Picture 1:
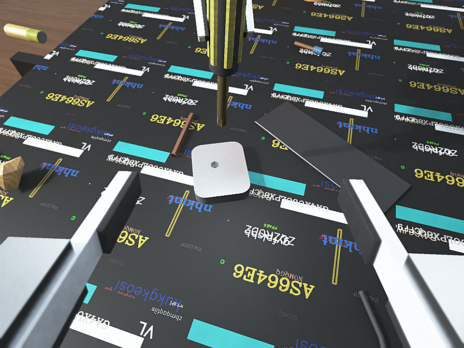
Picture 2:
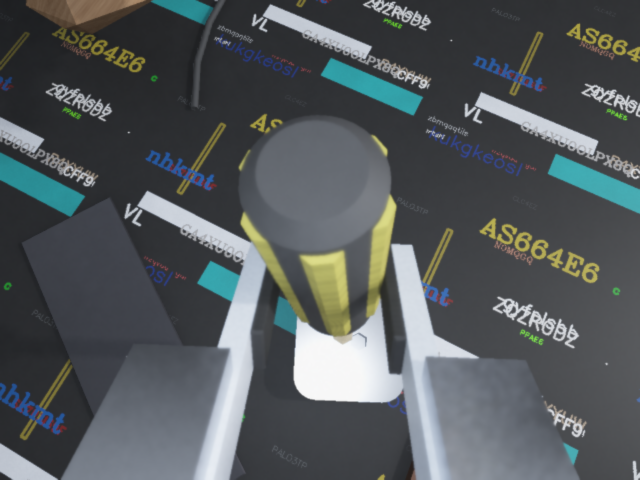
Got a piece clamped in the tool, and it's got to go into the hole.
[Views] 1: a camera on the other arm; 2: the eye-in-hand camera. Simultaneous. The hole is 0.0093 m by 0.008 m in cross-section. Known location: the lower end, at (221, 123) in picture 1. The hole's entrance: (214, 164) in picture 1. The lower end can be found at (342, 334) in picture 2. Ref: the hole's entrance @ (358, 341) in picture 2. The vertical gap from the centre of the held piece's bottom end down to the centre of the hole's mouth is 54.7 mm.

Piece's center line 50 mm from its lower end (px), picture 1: (223, 77)
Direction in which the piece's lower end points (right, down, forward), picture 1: [-0.06, 0.53, 0.84]
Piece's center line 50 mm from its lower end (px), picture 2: (337, 306)
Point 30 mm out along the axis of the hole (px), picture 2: (363, 336)
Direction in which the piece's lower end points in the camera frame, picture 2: [0.08, 0.35, 0.93]
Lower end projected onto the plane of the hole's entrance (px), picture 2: (339, 344)
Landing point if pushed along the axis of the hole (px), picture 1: (224, 162)
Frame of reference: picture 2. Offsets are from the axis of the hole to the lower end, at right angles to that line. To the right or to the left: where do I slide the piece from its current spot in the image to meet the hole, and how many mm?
To the right, 9.9 mm
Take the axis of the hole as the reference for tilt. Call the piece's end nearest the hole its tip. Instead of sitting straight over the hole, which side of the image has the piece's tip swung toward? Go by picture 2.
Right
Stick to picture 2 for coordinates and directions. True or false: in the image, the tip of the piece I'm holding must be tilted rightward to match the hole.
False
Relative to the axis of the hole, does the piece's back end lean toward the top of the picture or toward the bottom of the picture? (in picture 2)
Up
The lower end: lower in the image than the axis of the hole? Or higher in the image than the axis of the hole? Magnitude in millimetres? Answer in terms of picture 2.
Lower, 1.3 mm
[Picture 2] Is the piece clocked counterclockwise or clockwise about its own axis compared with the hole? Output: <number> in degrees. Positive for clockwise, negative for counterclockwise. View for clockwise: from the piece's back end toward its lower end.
0
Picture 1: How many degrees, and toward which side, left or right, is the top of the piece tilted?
4 degrees, right
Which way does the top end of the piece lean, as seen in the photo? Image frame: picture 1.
Right
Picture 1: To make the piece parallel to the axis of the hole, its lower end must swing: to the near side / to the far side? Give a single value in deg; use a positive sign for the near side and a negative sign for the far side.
4
